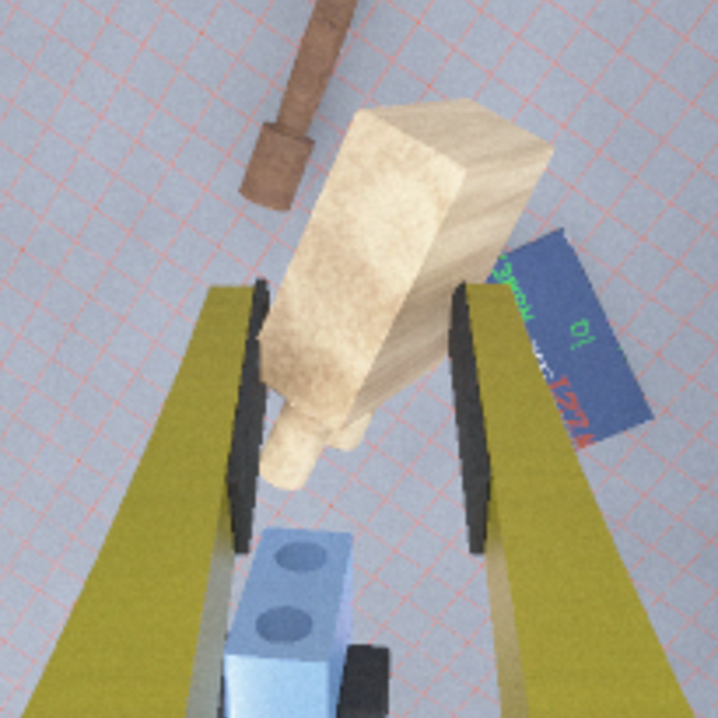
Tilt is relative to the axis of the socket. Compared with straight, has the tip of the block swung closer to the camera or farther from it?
farther

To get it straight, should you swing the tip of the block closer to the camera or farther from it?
closer

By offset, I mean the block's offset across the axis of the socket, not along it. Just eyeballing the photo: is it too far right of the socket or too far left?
It's too far right.

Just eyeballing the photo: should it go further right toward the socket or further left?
It should go further left.

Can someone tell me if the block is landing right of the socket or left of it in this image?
It's landing right of it.

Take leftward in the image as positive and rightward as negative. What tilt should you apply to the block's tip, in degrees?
-22°

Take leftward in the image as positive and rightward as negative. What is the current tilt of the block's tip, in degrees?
22°

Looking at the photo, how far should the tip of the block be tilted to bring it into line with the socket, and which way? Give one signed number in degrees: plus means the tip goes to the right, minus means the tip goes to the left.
22°

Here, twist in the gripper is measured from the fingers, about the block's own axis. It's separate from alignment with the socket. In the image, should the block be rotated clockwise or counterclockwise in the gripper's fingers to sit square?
counterclockwise

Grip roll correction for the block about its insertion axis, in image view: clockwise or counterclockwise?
counterclockwise

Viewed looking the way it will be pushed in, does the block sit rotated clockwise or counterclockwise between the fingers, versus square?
clockwise

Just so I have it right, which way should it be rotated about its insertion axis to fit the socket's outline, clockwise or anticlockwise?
Anticlockwise

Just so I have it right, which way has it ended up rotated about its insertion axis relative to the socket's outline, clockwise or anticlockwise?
Clockwise

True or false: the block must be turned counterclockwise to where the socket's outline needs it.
True
